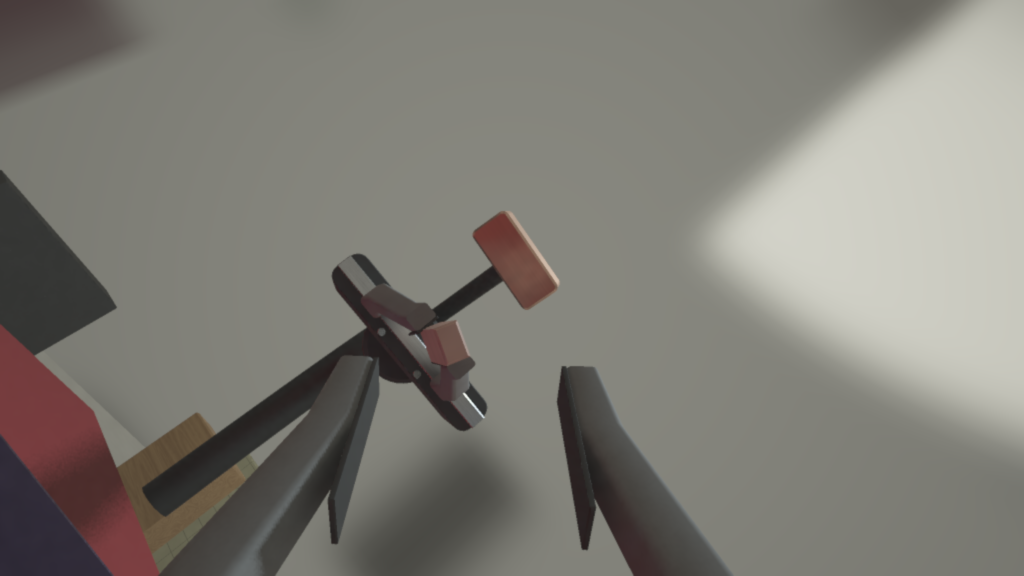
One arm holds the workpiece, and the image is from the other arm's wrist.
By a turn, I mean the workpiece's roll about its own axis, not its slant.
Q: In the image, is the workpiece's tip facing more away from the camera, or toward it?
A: toward
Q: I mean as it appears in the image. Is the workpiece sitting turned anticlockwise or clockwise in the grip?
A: clockwise
